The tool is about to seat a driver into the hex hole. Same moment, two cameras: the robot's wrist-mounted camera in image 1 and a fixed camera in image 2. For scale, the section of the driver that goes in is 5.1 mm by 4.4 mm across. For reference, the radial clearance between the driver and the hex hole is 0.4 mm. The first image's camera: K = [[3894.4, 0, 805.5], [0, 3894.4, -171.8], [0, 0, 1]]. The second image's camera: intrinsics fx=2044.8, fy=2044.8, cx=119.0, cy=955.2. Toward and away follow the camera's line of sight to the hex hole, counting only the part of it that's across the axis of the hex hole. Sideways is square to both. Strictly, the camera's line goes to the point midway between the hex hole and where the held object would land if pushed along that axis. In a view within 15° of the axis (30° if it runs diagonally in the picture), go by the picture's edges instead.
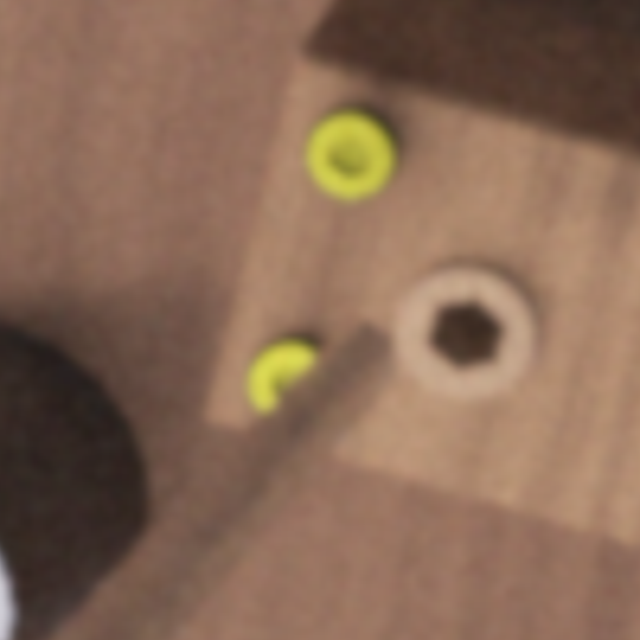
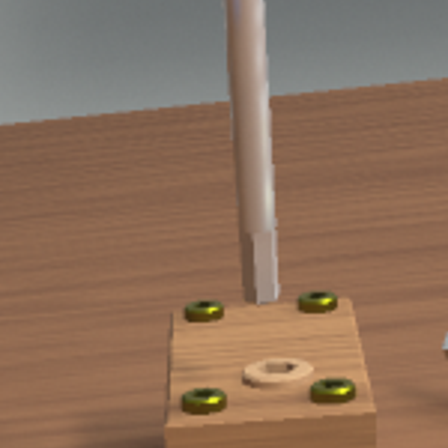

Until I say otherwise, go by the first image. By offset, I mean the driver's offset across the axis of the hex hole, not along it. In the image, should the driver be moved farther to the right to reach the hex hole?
Yes

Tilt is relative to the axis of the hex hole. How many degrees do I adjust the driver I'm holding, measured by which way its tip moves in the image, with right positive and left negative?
-7°

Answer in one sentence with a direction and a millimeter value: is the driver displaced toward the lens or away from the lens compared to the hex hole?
It is displaced 0.9 mm toward the lens.

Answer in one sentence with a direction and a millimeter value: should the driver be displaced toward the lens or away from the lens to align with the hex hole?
It should be displaced 0.9 mm away from the lens.

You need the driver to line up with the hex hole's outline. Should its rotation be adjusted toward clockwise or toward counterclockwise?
It should be adjusted toward clockwise.
